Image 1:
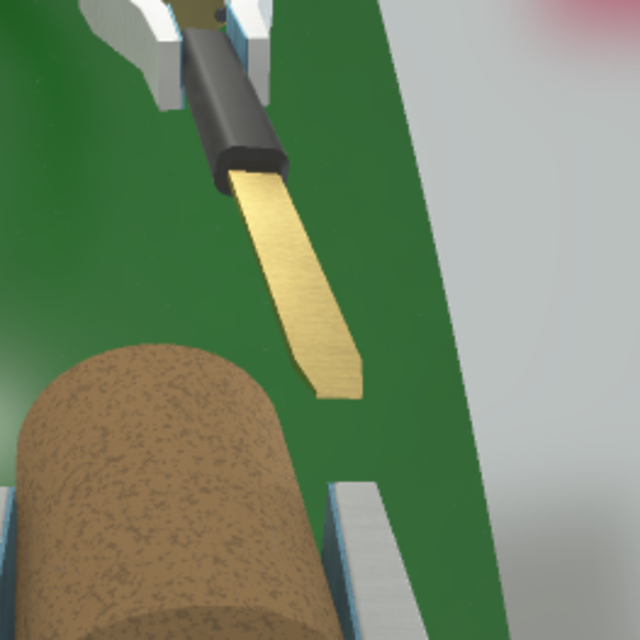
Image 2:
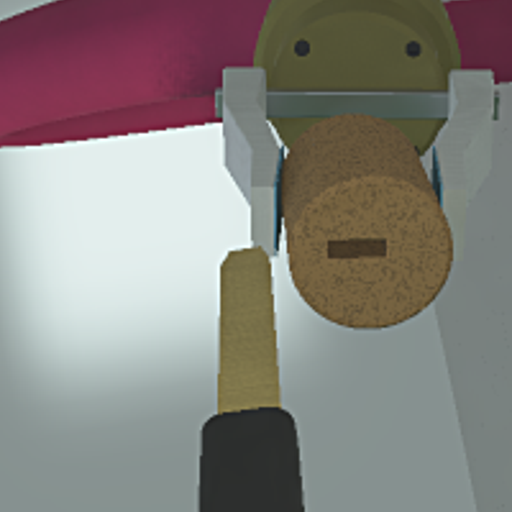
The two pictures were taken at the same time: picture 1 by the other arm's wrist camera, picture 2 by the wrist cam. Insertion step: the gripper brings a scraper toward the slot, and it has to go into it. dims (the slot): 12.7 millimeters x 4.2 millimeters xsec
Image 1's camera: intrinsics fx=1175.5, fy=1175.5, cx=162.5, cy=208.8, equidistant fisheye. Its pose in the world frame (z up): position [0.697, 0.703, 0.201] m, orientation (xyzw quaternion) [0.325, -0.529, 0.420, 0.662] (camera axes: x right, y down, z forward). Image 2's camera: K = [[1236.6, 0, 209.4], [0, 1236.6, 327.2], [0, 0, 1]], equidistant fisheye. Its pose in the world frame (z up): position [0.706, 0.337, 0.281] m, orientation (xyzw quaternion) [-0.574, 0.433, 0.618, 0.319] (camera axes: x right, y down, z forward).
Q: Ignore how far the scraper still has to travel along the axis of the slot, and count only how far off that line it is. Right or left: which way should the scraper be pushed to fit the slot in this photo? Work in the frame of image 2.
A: It should be pushed to the right.

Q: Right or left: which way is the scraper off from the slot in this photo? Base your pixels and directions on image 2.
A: It's off to the left.

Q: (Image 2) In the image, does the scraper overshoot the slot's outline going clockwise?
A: No.

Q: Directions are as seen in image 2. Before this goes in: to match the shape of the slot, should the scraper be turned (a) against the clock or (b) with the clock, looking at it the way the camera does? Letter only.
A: b

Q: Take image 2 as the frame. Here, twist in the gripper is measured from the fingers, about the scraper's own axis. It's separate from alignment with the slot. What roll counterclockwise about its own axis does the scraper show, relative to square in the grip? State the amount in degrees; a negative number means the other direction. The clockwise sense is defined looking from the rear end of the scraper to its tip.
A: 8

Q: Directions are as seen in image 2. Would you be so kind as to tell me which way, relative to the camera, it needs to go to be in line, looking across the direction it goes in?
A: Away from the camera

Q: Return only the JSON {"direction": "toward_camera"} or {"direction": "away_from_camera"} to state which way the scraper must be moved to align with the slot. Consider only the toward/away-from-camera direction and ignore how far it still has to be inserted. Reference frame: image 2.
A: {"direction": "away_from_camera"}
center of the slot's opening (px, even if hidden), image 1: (172, 437)
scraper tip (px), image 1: (339, 395)
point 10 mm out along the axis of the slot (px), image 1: (165, 396)
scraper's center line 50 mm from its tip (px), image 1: (276, 234)
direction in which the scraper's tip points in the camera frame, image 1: [0.09, 0.44, -0.90]
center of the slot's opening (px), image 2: (357, 249)
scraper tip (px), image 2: (245, 250)
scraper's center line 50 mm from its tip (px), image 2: (248, 360)
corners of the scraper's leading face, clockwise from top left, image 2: (229, 250), (260, 246), (261, 249), (230, 254)
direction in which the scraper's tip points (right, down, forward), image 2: [0.02, -0.44, 0.90]
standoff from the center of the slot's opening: 4 mm
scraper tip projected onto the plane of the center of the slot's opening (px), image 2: (245, 243)
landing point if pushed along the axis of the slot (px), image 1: (345, 412)

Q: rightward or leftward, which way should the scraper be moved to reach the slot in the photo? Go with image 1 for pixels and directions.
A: leftward

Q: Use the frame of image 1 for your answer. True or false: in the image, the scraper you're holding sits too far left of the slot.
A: False
